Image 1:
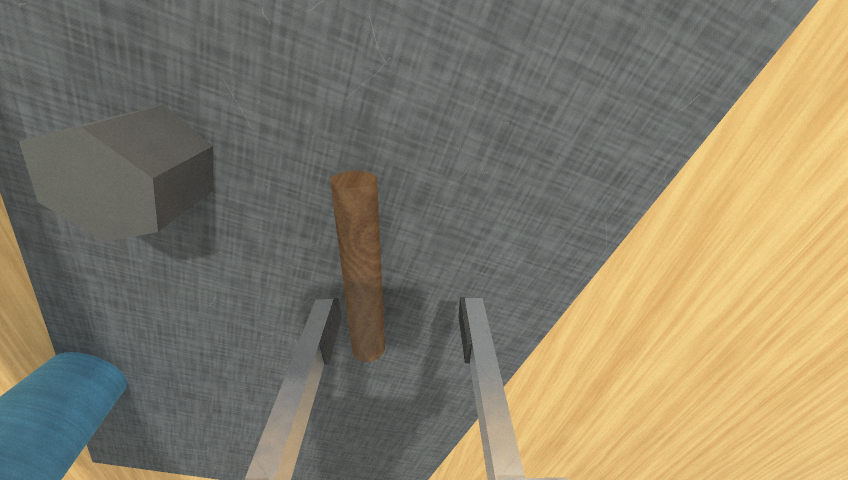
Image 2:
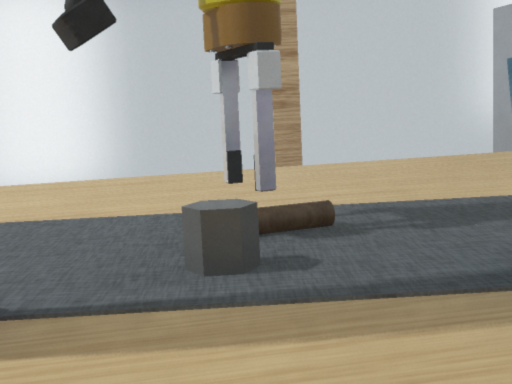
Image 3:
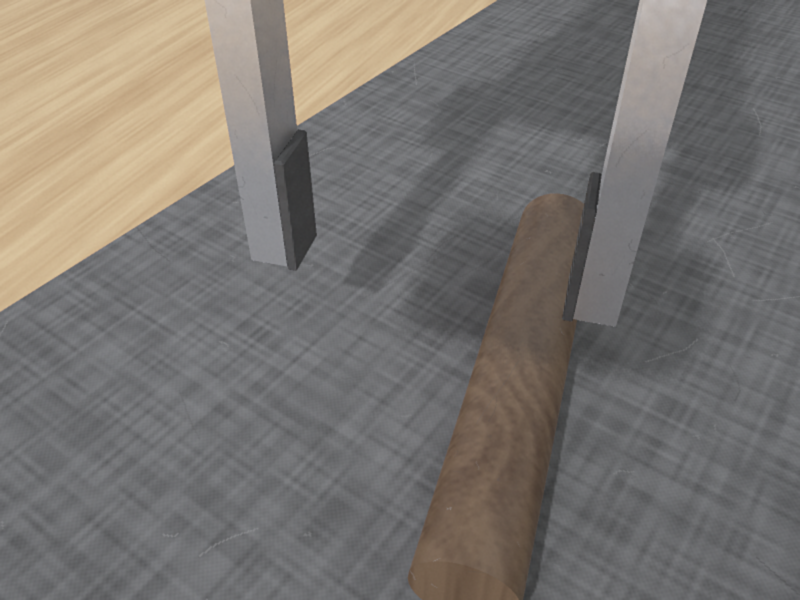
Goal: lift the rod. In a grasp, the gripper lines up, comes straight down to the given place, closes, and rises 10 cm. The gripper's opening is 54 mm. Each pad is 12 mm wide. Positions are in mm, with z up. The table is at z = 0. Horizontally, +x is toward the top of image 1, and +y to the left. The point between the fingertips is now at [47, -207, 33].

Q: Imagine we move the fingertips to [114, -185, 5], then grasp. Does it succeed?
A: No.

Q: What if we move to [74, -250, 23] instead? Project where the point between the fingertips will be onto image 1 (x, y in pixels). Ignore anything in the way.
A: [496, 245]

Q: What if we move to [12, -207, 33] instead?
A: [402, 358]

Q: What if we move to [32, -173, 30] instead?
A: [332, 326]
